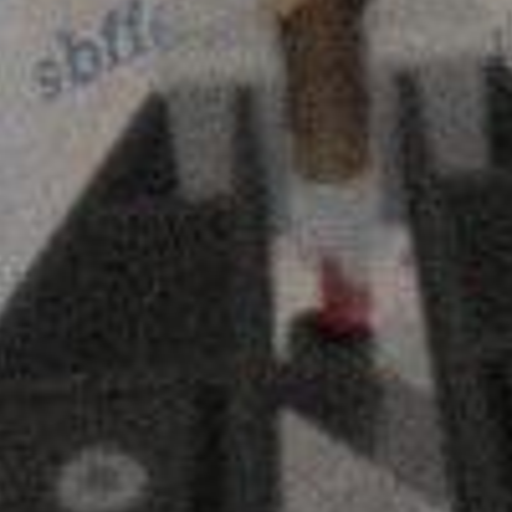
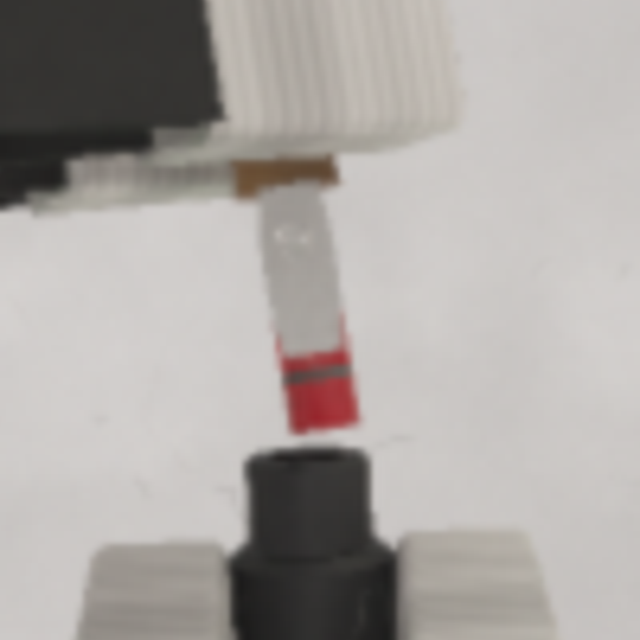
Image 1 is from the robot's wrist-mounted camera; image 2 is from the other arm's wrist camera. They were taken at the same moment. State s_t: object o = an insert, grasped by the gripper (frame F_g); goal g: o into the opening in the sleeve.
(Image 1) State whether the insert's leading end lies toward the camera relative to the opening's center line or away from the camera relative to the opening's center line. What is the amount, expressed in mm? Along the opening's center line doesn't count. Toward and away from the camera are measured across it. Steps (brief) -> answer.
Image 1: tip at [347, 311], opening at [332, 329]
Image 2: tip at [325, 430], opening at [307, 455]
Let g be the gap along the axis, d the offset away from image 1's camera, and s the offset to the right in image 1
s ≈ 1.2 mm
In image 1 it looks 2.0 mm out along the axis: 0.8 g + 0.6 d = 2.0
In image 2 it looks 1.4 mm across the axis (right is positive): 0.9 d + 0.43 s = 1.4
Solving: g = 1.8 mm, d = 1.0 mm
Final answer: Away, 1.0 mm
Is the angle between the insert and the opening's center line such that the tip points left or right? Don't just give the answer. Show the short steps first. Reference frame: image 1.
Tip at [347, 311]
30 mm back along its center line: [320, 35]
If it were straight, that would be at [383, 32]
The difference has a component of 62.5 px left
At about 11.55 px/mm, that's 62.5 / 11.55 = 5.4 mm
Its tail end leans asin(5.4 / 30) = 10° that way, so its tip points right
Final answer: Right
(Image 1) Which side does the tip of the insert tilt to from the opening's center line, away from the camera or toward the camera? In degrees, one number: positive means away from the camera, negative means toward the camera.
2
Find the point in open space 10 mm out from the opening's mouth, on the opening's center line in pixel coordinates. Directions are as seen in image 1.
[343, 244]
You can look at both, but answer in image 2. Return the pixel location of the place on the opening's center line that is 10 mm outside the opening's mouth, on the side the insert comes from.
[300, 313]
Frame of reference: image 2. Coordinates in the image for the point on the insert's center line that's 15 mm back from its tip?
[292, 219]
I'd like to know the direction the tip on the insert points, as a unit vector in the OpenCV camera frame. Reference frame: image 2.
[0.15, 0.98, 0.14]
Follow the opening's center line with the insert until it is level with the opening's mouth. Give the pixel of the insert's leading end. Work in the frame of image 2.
[327, 455]
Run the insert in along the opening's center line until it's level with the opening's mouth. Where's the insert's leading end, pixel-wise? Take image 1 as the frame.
[345, 325]
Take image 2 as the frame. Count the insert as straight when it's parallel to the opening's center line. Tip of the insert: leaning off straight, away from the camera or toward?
Toward
